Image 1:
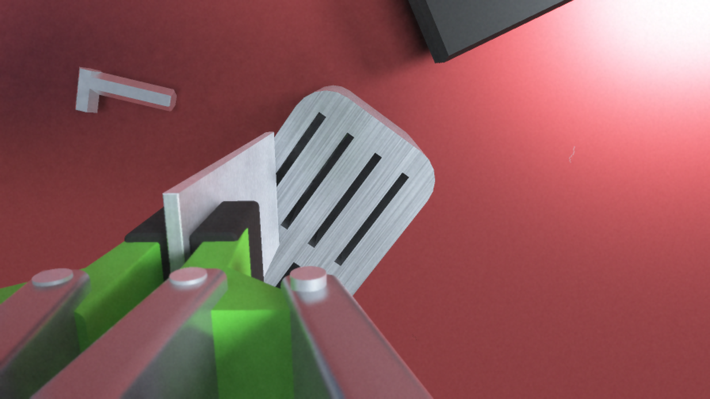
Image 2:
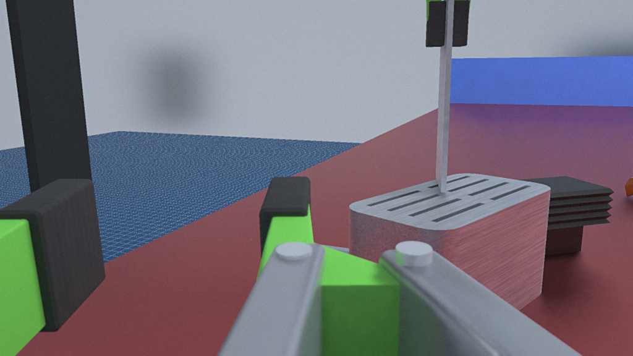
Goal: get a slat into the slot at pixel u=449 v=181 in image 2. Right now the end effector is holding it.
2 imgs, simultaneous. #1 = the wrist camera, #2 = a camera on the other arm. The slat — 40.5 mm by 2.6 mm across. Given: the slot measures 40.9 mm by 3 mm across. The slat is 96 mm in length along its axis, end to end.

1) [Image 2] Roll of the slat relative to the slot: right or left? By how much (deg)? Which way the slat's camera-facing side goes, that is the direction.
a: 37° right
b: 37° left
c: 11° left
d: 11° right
a
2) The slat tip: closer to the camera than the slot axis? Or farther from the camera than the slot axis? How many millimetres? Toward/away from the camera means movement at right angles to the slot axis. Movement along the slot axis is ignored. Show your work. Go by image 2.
Image 2: tip at (440, 184), slot at (449, 181)
Image 1: tip at (273, 189), slot at (288, 162)
Let g be the gap along the axis, d the offset away from image 2's camera, and s the offset to the right in image 2
s ≈ -5.0 mm
In image 2 it looks -1.8 mm out along the axis: 0.98 g + 0.22 d = -1.8
In image 1 it looks 10.9 mm out along the axis: 0.22 g - 0.83 d - 0.52 s = 10.9
Solving: g = 0.4 mm, d = -9.9 mm
Answer: 9.9 mm closer
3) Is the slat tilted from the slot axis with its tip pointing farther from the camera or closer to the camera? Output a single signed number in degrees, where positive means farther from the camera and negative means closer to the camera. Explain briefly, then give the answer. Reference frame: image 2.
If it were straight, the slat would be seen about 77° from end-on
It's seen about 78° from end-on
Its tail end leans 78 - 77 = 1° farther from the camera, so its tip points closer to the camera
Answer: -1
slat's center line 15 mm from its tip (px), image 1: (265, 199)
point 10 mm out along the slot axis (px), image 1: (284, 167)
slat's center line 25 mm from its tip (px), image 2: (442, 138)
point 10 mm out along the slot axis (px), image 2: (450, 164)
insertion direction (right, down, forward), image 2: [0.01, 0.98, 0.21]
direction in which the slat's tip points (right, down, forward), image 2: [0.01, 0.98, 0.20]
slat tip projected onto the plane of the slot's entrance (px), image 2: (440, 185)
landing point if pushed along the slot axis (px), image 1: (273, 189)
